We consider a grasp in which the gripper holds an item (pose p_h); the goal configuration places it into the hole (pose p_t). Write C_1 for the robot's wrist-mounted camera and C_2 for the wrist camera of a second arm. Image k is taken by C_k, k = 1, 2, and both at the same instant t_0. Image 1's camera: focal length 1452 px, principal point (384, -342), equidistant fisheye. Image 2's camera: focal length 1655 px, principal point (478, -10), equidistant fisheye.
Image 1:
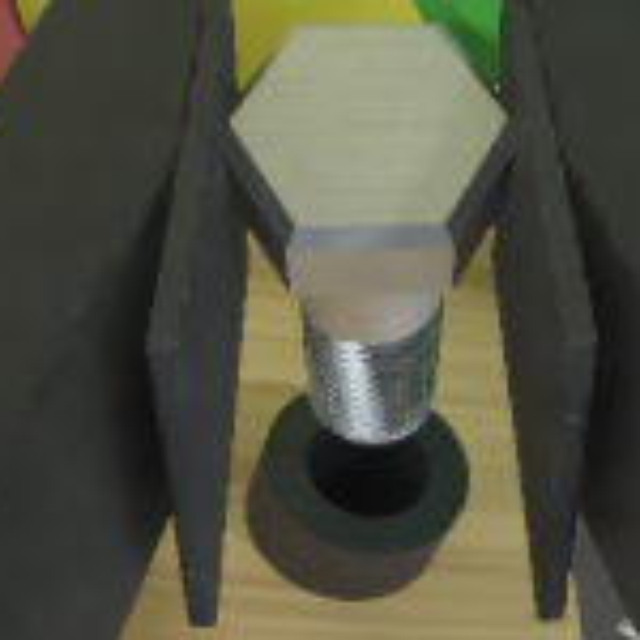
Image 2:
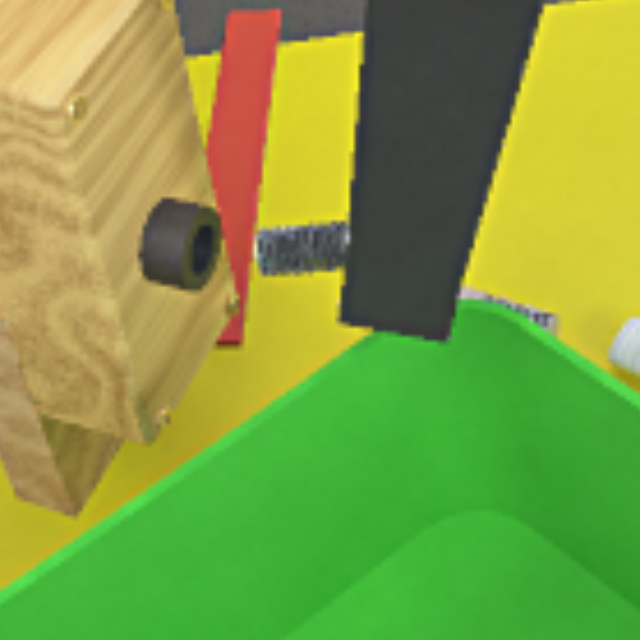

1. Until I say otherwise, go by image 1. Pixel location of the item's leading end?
(372, 388)
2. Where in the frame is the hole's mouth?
(368, 464)
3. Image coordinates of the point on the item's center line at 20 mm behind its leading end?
(370, 270)
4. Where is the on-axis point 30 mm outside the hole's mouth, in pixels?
(466, 254)
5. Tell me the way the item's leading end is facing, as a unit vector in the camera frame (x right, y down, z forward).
[0.00, 0.79, 0.61]
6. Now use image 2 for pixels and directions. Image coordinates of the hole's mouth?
(202, 249)
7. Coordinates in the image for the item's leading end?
(262, 252)
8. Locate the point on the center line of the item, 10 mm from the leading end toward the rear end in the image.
(310, 248)
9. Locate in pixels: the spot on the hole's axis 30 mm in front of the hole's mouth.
(340, 280)
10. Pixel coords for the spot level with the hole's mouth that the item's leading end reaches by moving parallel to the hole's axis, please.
(207, 240)
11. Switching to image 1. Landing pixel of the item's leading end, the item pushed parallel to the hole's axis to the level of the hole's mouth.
(339, 463)
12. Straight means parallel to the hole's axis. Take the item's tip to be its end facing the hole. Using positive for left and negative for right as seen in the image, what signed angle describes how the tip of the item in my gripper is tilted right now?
-9°
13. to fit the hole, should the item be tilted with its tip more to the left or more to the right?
left
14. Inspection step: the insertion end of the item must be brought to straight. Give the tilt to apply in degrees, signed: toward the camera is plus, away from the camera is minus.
14°
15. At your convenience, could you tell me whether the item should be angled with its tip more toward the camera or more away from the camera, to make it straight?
Toward
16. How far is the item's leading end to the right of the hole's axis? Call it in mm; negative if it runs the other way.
-2.2
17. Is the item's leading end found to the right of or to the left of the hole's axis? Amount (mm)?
Left, 2.2 mm
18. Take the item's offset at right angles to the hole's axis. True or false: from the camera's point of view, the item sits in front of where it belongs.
True
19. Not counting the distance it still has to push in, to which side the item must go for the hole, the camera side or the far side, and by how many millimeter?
To the far side, 1.1 mm.
